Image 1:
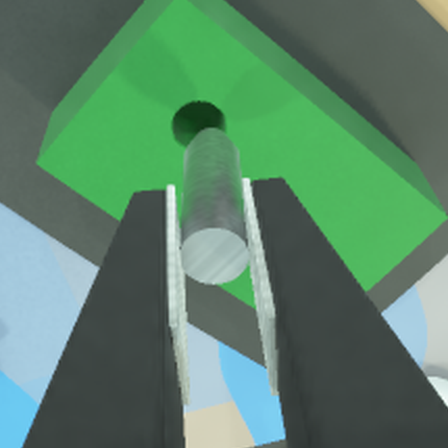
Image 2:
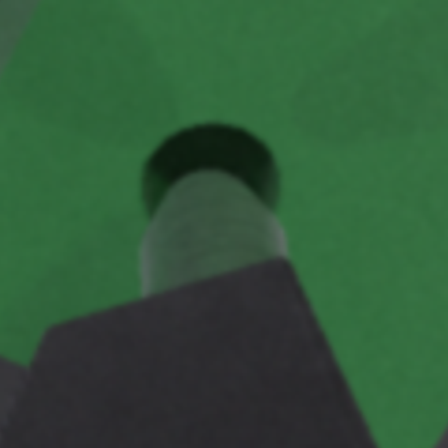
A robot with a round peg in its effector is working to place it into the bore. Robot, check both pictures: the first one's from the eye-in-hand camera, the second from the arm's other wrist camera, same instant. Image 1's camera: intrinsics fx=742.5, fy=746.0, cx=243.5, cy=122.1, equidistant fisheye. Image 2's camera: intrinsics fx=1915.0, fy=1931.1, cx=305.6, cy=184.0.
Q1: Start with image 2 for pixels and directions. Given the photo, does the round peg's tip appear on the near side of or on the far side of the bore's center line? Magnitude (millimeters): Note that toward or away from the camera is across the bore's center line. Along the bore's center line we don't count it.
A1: 2.1 mm to the near side
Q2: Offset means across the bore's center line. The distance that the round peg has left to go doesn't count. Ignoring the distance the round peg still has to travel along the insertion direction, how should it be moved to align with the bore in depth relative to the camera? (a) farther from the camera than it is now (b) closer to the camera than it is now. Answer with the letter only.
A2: a
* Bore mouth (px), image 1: (198, 126)
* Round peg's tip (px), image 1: (211, 143)
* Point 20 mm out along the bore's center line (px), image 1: (203, 175)
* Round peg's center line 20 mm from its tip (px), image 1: (212, 199)
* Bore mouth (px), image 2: (211, 188)
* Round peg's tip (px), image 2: (208, 212)
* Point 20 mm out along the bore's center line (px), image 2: (225, 316)
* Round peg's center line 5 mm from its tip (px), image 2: (212, 246)
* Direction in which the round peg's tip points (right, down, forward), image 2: [-0.11, -0.47, 0.88]
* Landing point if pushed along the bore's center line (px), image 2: (203, 165)
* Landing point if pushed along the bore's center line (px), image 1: (209, 125)
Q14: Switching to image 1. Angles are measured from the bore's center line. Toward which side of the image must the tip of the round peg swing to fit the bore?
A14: Left
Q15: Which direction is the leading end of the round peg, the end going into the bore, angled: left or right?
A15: right
